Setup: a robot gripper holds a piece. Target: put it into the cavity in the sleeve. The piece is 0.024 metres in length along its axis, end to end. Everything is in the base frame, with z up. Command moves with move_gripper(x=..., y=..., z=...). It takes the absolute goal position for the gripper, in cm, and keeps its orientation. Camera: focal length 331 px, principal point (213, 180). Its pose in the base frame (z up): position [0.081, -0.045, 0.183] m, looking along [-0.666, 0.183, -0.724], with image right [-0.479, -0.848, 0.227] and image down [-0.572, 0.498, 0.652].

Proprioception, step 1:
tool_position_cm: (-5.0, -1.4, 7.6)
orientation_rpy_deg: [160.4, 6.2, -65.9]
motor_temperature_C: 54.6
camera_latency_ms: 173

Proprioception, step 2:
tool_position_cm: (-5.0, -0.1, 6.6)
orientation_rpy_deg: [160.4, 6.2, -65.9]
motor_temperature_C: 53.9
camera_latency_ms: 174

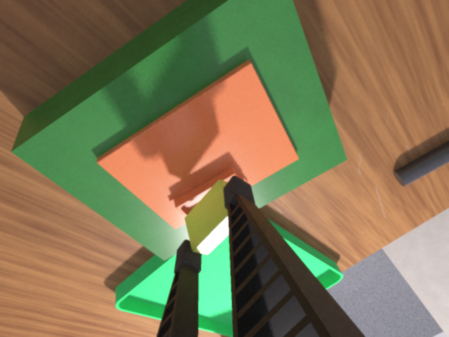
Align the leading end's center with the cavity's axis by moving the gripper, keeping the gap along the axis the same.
move_gripper(x=-5.8, y=-0.1, z=6.6)

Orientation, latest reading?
[160.4, 6.2, -65.9]

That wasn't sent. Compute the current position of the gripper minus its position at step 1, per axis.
(0.0, 1.3, -1.0)
